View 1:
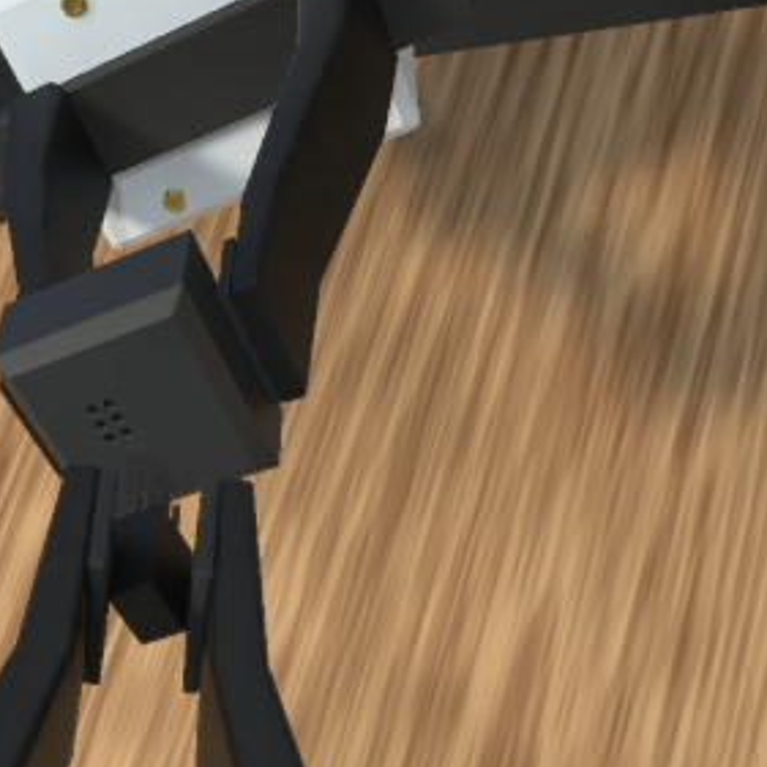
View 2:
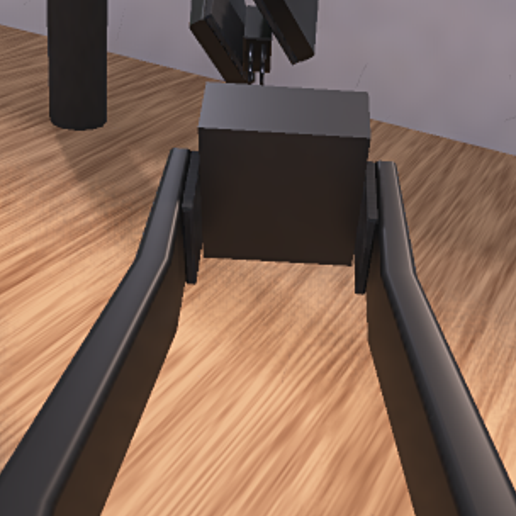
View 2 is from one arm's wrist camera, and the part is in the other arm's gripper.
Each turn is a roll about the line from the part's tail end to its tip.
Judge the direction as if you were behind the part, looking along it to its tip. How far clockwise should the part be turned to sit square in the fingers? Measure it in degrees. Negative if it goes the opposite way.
32
